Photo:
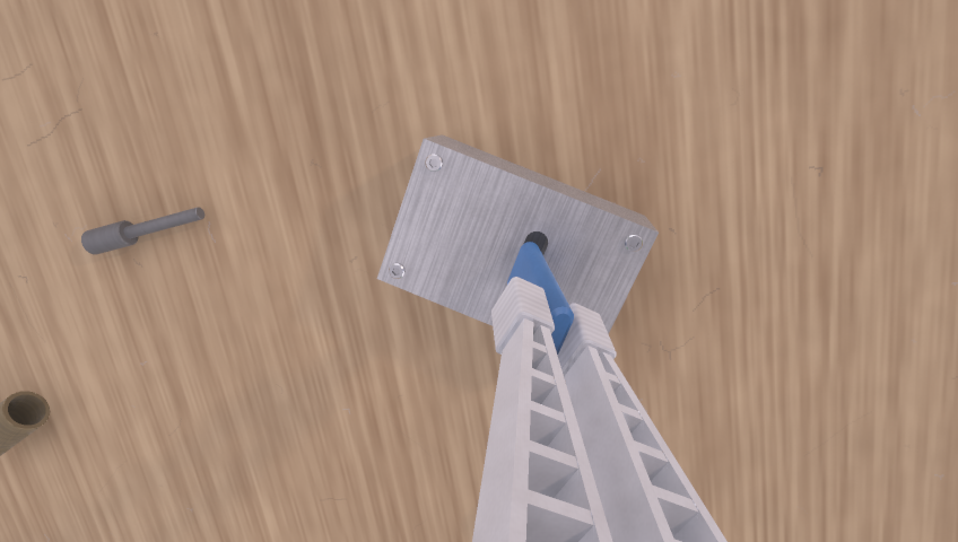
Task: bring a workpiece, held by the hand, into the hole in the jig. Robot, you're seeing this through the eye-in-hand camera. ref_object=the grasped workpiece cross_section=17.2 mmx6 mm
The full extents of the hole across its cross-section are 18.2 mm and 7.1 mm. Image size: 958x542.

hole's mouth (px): (529, 258)
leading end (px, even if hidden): (522, 265)
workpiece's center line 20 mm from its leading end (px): (534, 293)
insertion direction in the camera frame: [0.14, -0.28, 0.95]
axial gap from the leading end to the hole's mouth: 0.9 mm
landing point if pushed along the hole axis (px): (522, 265)
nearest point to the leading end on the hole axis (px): (529, 259)
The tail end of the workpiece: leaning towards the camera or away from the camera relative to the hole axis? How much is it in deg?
5° away
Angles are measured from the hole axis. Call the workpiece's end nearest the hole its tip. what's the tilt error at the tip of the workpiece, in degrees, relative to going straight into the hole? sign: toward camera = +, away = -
+5°
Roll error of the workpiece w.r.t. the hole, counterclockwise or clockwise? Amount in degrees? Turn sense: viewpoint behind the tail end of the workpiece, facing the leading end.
2° counterclockwise
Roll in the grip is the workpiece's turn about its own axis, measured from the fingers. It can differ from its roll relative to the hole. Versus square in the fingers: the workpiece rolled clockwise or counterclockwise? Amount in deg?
9° counterclockwise
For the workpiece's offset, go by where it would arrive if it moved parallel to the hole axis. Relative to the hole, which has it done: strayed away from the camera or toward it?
away
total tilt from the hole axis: 15°
